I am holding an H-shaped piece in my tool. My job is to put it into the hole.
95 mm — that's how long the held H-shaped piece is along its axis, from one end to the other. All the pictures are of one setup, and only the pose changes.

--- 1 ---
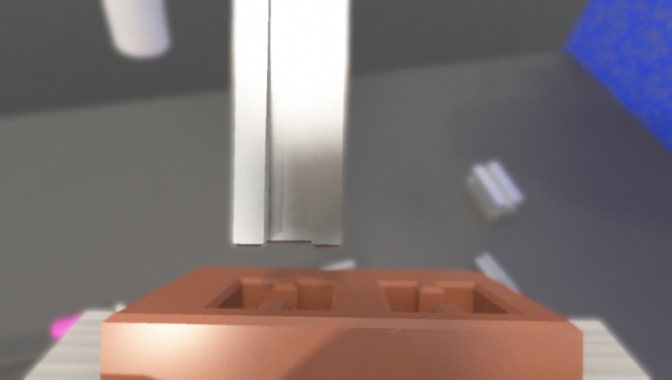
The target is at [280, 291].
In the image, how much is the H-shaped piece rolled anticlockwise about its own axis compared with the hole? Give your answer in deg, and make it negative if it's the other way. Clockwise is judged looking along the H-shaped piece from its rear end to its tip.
3
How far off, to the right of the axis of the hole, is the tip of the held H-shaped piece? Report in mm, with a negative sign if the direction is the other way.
1.7
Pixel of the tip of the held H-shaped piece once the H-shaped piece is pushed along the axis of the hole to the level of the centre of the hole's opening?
[290, 296]

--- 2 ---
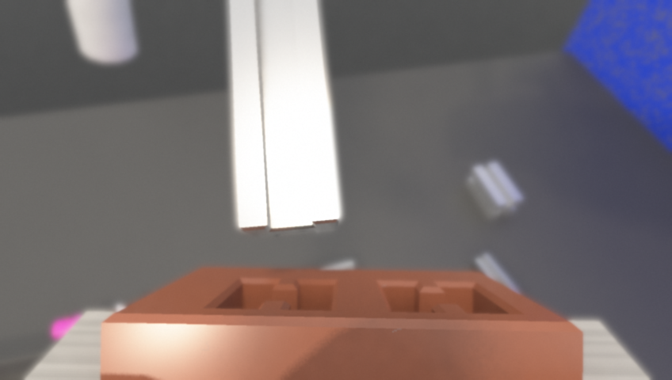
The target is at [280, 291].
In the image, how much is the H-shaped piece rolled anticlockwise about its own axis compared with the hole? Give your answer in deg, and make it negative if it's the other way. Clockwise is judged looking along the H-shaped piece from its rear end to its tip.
2
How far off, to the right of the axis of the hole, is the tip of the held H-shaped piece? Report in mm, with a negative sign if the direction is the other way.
2.1
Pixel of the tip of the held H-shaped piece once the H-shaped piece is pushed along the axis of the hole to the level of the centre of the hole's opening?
[293, 289]

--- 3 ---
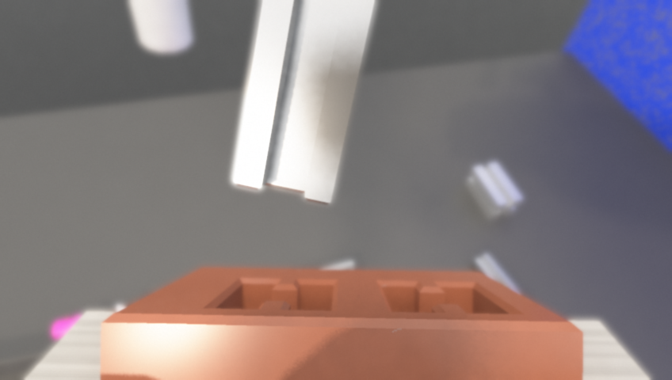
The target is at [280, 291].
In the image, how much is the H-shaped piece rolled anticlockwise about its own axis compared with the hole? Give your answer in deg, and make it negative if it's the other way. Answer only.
0
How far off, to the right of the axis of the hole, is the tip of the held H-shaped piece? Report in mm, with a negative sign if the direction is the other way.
1.3
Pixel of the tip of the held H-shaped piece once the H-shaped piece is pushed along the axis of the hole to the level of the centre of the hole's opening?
[288, 289]

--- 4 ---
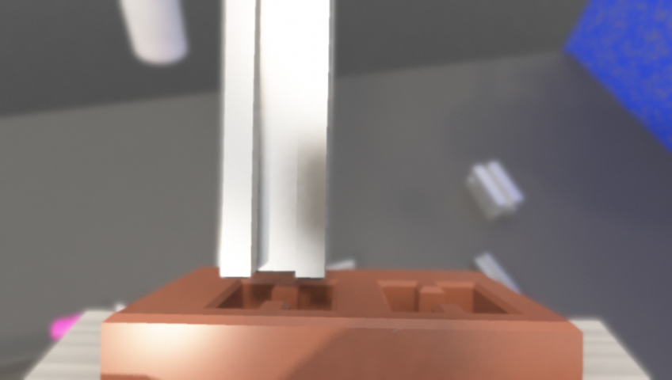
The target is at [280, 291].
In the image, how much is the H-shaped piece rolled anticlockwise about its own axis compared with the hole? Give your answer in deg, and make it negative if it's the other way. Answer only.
0
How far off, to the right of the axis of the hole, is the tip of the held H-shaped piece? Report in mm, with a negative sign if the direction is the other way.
0.0
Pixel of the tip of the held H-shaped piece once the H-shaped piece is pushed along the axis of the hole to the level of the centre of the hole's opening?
[280, 291]

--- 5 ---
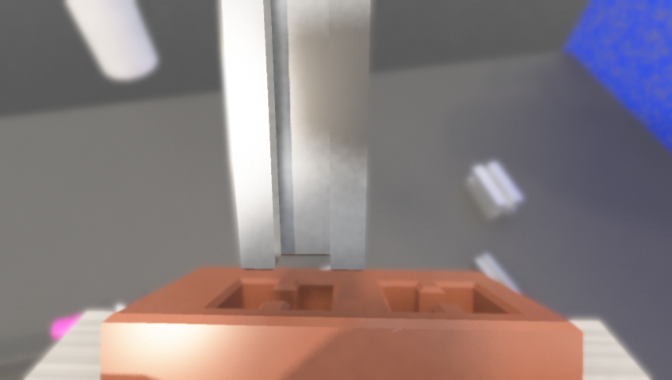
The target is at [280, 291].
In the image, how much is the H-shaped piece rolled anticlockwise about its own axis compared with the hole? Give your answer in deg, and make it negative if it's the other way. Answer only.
0
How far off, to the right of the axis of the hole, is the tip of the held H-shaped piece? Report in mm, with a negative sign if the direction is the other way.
4.2
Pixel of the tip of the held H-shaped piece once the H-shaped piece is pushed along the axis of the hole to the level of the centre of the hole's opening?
[307, 309]

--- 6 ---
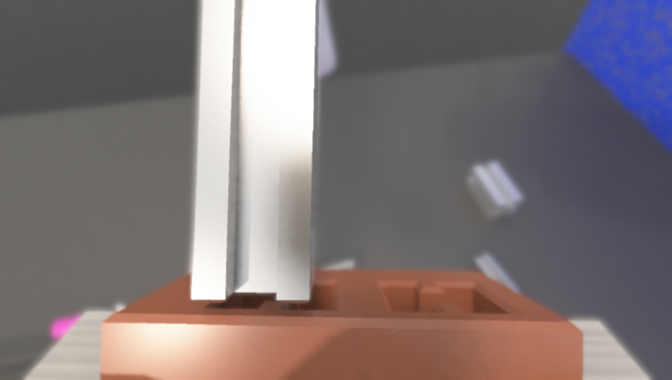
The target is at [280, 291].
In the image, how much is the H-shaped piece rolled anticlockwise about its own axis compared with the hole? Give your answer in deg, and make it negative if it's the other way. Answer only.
2
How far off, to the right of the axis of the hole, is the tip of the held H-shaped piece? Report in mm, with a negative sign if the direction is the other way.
-3.1
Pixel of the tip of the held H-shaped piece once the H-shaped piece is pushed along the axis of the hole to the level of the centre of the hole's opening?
[261, 302]
